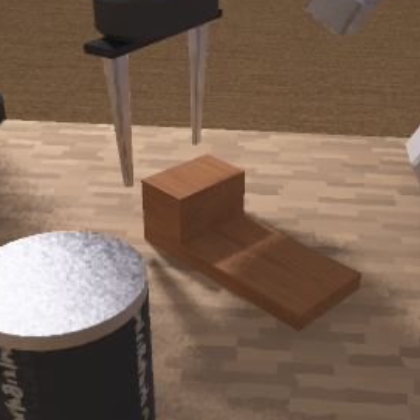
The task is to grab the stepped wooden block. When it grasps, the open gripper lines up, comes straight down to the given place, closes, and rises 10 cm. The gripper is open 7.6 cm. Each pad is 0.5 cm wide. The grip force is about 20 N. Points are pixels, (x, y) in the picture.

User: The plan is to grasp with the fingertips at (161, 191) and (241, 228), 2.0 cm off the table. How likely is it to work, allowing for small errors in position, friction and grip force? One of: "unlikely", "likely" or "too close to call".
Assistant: likely
